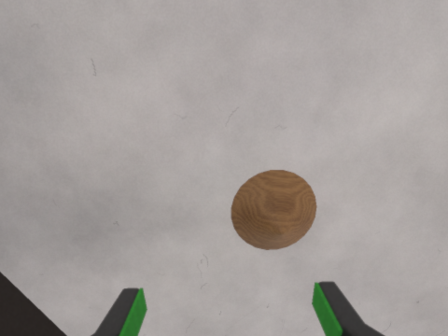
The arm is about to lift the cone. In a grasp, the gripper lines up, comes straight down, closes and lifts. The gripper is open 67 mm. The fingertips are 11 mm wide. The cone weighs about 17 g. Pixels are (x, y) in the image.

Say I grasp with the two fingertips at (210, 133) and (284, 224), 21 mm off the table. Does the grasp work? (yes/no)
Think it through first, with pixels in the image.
Way in: a finger hits the cone at (284, 234).
Answer: no
